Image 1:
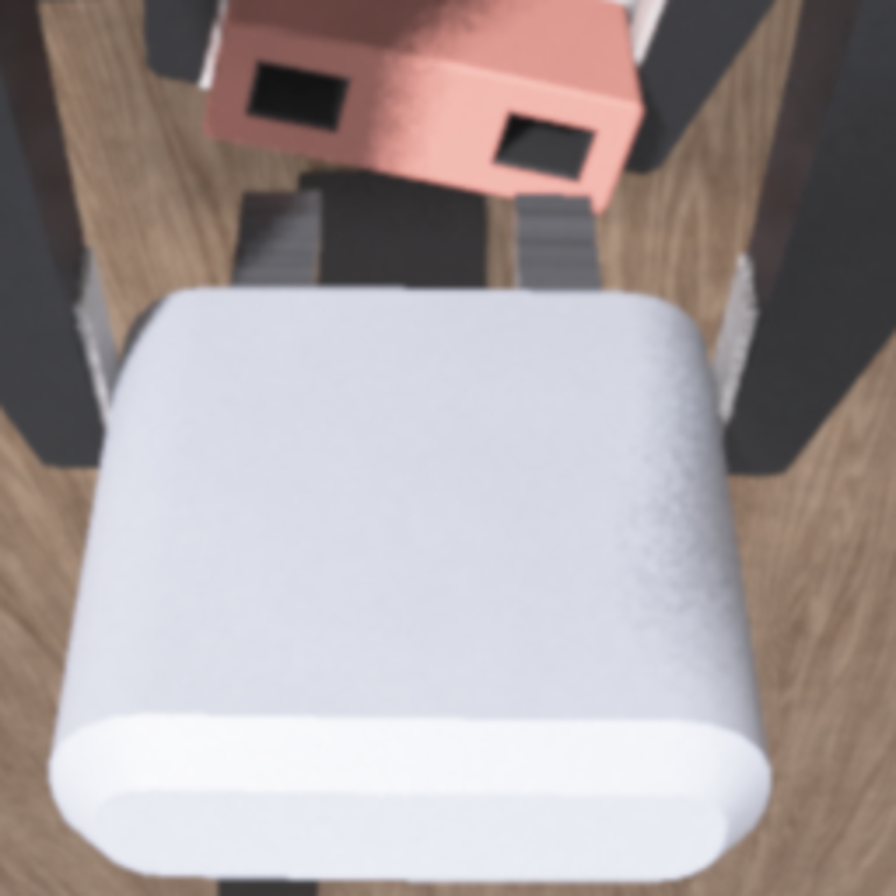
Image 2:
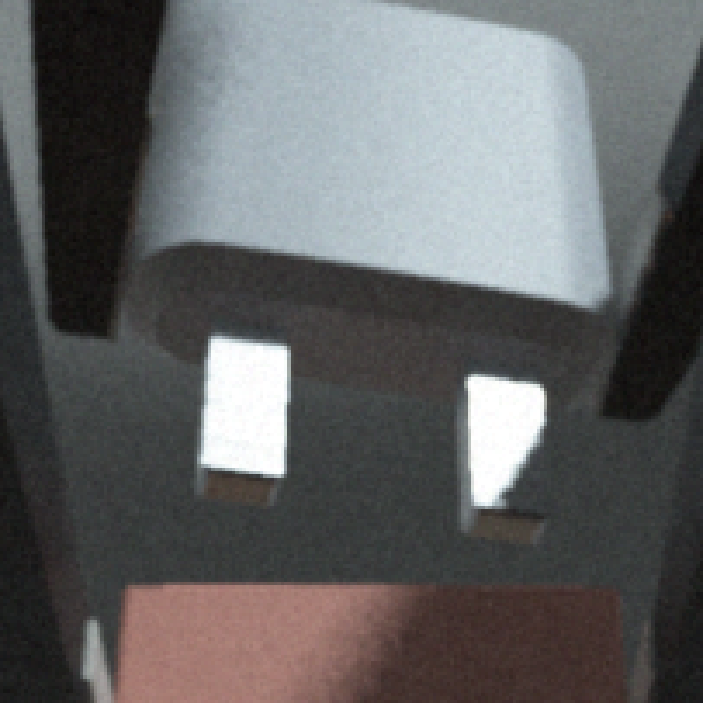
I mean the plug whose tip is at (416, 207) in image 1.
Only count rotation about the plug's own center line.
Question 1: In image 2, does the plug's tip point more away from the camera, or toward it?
toward

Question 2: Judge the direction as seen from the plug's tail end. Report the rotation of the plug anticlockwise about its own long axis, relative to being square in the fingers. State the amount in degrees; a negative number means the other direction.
0
